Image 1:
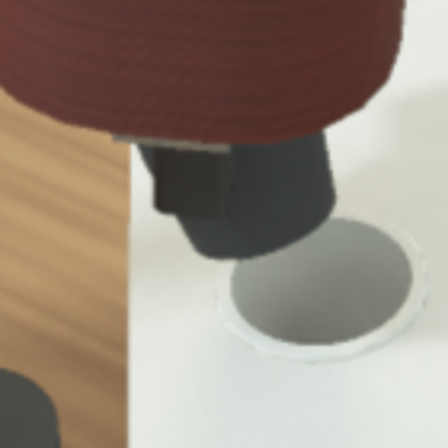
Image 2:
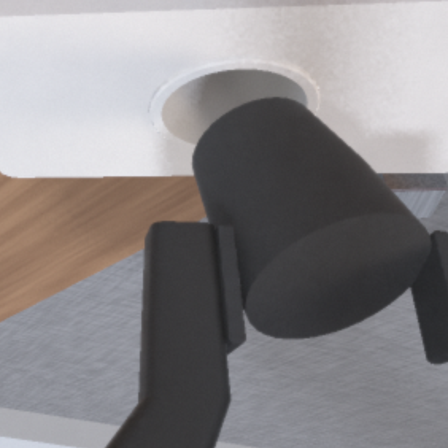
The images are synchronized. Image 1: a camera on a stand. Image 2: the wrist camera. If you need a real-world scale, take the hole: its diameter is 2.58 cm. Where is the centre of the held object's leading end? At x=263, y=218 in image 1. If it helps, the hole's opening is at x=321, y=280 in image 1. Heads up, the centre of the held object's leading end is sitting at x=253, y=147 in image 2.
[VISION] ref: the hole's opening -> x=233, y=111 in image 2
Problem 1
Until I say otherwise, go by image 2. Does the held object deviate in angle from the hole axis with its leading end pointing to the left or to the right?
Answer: left
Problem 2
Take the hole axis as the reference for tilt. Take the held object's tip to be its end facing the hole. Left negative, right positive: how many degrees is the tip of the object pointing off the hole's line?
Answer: -17.6°
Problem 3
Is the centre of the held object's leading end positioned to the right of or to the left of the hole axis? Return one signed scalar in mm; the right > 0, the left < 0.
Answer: +2
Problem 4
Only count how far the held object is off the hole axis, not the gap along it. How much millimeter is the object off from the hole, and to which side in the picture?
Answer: 2 mm to the right
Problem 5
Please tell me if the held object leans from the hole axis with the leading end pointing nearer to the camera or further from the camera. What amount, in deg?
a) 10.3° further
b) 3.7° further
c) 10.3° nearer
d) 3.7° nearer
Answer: a
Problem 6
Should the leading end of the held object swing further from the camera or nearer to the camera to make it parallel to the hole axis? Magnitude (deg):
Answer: nearer, 10.3°
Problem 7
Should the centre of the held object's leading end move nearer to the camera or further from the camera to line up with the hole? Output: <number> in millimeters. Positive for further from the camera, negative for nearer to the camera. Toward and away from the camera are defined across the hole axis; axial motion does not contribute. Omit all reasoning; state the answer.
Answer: +7
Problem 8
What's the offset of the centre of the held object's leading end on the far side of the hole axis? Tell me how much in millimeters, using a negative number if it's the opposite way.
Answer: -7
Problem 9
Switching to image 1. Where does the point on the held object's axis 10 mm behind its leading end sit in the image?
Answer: x=240, y=157
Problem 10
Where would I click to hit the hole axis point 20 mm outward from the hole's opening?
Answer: x=310, y=177
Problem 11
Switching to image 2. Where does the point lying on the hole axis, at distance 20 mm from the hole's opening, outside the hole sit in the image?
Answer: x=248, y=212
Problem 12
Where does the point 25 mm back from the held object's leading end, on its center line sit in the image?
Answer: x=331, y=270
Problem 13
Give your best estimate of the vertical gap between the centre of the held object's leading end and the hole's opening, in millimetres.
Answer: 12 mm
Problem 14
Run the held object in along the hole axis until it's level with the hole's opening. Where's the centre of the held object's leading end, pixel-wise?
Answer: x=243, y=88
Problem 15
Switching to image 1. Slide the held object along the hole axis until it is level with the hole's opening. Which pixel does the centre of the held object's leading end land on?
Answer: x=270, y=279
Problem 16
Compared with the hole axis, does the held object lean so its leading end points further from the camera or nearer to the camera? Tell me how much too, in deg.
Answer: nearer, 16.3°
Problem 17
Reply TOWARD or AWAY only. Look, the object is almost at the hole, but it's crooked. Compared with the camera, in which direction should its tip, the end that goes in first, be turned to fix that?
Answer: AWAY
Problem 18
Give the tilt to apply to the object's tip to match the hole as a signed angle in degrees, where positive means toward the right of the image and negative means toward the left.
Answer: -12.3°
